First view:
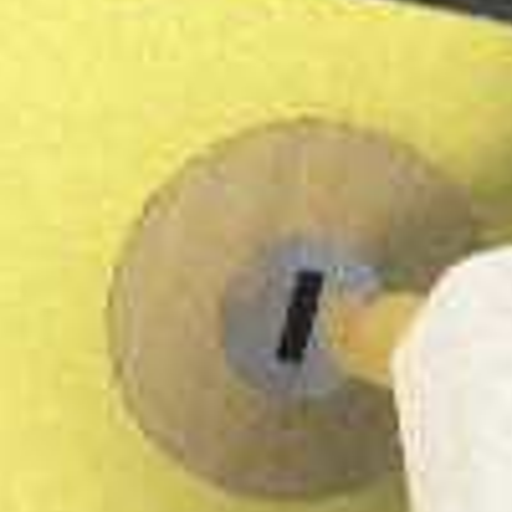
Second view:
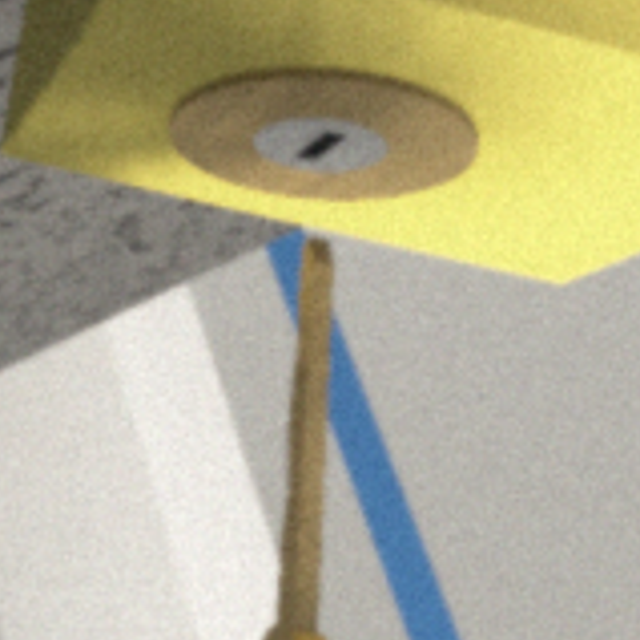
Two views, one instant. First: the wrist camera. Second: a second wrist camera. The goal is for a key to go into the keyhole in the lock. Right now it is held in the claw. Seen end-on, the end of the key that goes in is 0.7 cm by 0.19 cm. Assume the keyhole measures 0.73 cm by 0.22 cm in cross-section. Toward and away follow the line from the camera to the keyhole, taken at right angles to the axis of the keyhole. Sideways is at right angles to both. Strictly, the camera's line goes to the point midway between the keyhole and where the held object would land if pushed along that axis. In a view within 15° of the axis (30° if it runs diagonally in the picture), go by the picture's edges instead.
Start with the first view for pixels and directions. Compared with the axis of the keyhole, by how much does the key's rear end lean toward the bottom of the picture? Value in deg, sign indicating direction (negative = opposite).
-2
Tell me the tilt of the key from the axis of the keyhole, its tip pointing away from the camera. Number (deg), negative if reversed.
-2
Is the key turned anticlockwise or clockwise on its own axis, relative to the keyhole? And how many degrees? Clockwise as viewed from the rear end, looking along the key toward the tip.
anticlockwise, 11°
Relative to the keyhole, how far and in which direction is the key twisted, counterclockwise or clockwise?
It's twisted 11° counterclockwise.
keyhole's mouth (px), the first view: (300, 316)
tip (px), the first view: (334, 311)
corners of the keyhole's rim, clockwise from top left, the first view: (299, 267), (326, 273), (301, 365), (274, 360)
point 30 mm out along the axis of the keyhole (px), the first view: (433, 380)
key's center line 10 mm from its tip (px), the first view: (385, 326)
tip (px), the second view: (315, 241)
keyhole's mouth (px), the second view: (320, 146)
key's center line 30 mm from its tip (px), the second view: (295, 618)
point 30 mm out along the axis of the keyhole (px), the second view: (321, 492)
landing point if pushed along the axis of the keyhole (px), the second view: (315, 151)
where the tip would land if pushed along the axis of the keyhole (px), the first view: (302, 297)
